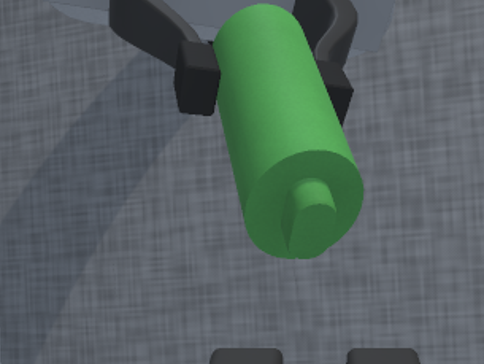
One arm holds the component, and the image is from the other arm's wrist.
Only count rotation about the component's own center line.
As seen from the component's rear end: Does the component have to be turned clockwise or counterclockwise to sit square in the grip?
Counterclockwise

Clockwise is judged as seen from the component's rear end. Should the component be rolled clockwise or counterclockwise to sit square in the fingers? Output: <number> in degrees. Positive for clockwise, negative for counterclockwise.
-6

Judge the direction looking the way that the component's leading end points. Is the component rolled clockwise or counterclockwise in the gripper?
Clockwise
